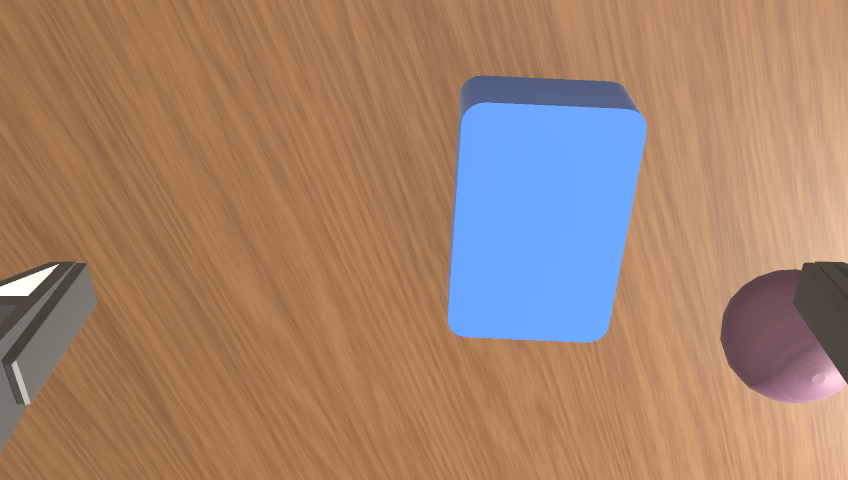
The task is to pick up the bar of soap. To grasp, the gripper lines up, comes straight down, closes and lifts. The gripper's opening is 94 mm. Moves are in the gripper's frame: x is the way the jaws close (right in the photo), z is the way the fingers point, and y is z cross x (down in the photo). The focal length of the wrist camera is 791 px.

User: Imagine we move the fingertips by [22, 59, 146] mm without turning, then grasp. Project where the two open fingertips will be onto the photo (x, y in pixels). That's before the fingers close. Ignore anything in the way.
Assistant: [364, 193] and [649, 193]

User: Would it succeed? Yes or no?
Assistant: Yes
